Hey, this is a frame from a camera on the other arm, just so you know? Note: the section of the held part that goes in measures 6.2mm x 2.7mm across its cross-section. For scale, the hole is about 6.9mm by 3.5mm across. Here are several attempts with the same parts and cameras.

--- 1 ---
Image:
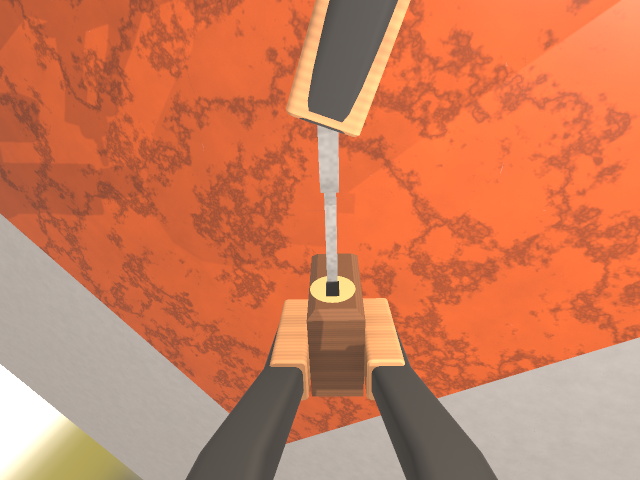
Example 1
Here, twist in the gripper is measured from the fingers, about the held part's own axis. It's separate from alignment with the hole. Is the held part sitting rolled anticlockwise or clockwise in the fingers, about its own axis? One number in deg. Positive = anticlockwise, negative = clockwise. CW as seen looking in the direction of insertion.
0.0
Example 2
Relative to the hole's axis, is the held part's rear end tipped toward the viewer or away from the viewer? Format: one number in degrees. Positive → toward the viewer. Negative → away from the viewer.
0.0
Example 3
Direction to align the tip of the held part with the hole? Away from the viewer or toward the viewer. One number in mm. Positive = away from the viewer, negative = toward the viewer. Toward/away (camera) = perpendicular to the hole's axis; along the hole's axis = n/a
0.0
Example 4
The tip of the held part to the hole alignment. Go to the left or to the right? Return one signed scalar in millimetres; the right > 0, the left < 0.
0.0
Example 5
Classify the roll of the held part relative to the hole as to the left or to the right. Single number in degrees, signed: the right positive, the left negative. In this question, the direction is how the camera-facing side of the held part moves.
0.0
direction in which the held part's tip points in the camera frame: [0.04, 0.88, 0.48]
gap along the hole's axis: 2.9 mm

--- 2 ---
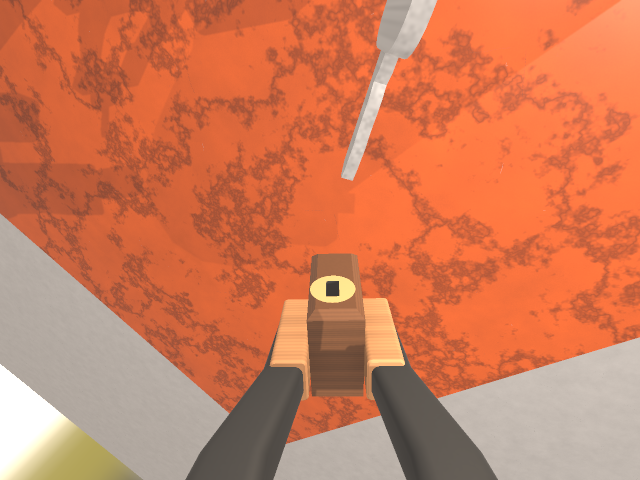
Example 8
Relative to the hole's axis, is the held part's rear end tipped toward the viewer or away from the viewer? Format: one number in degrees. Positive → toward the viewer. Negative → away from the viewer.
+2.1
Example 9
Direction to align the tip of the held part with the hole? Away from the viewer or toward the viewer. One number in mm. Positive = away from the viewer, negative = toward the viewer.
-2.6
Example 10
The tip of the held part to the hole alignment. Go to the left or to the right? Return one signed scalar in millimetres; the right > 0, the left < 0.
-3.9
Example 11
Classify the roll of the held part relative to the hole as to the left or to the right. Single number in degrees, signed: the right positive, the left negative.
+1.5
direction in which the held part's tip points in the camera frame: [-0.28, 0.82, 0.50]
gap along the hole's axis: 30.1 mm

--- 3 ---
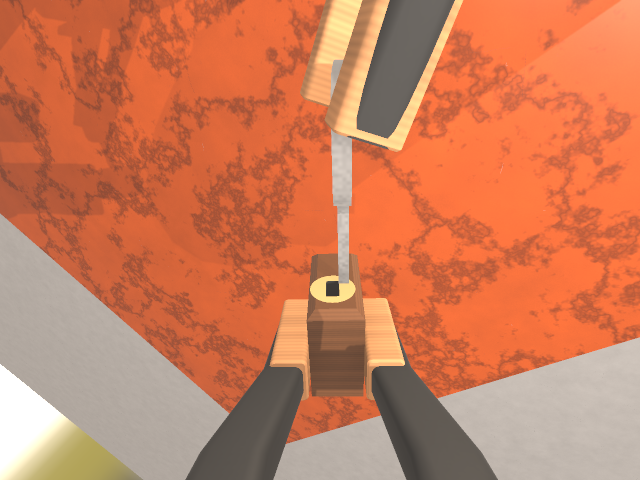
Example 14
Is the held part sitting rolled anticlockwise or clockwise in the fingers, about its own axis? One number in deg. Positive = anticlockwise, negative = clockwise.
-13.2
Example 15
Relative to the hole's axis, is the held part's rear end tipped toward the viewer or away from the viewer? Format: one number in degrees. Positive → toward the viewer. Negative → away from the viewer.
+4.4
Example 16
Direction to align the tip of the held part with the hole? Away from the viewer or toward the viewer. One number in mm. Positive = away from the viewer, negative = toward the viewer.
-3.0
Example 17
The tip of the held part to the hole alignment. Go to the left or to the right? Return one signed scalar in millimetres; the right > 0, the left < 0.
-3.0
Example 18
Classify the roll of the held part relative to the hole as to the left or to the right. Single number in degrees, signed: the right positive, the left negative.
-2.4
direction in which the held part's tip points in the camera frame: [0.04, 0.84, 0.55]
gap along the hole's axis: 0.2 mm

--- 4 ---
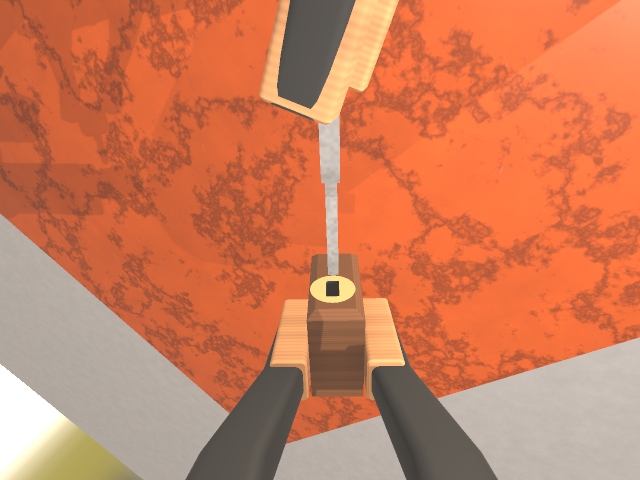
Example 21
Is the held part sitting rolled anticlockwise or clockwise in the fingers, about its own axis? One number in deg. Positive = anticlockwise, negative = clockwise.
+12.6
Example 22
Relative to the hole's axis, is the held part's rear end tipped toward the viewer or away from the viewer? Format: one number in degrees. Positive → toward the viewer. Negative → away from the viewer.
0.0
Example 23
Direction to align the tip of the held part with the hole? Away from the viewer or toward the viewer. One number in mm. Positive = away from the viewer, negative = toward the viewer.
-0.1
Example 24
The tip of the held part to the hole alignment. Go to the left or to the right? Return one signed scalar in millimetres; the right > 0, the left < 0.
-0.3
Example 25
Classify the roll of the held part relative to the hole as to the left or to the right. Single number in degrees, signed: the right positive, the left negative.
0.0
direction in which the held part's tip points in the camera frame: [0.04, 0.88, 0.48]
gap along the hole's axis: 5.0 mm

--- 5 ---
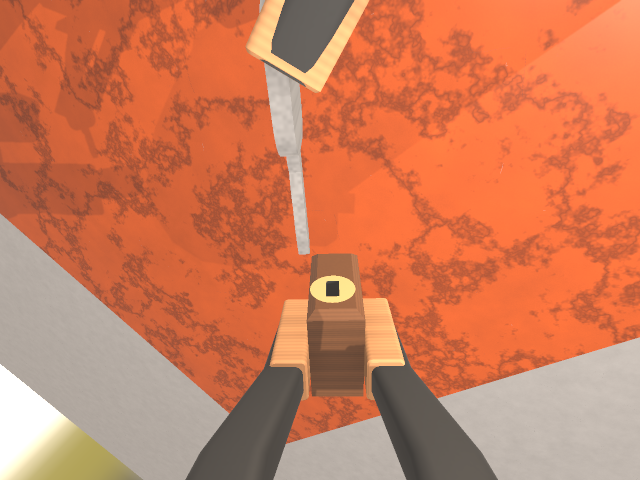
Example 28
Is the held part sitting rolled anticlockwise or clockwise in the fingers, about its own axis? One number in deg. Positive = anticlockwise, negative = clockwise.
-6.8
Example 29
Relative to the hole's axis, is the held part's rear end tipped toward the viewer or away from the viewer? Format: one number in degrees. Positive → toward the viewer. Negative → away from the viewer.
+1.4
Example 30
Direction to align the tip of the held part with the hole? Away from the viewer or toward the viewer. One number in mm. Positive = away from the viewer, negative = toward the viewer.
-0.4
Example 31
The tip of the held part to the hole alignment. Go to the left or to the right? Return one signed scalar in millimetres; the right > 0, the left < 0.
+6.9
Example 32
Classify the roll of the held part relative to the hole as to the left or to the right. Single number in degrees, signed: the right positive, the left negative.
+1.1
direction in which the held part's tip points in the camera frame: [0.07, 0.86, 0.50]
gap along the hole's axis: 11.5 mm

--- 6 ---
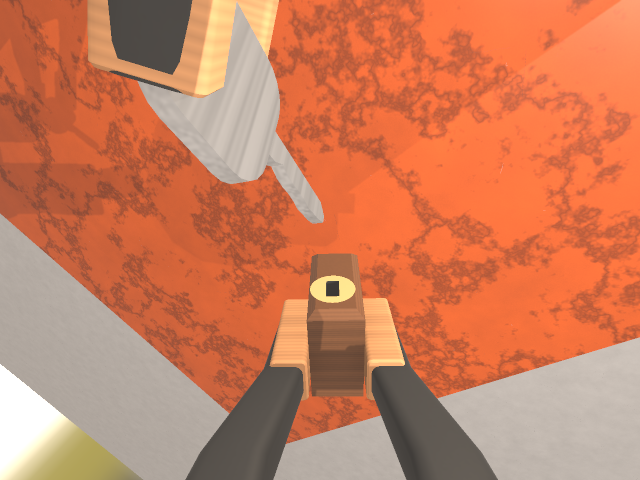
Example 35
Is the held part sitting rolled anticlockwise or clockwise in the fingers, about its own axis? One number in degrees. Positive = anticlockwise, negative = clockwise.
-18.4
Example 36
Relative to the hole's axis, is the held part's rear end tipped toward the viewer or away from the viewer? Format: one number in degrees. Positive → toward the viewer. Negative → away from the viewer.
+28.8
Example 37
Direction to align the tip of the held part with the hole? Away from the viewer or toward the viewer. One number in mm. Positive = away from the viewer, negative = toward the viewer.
-1.2
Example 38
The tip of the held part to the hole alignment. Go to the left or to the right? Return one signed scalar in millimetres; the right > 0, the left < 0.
+3.0
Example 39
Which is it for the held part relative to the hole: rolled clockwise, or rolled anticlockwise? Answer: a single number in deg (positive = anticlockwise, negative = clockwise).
-13.1
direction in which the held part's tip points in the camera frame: [0.37, 0.49, 0.79]
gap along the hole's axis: 20.0 mm
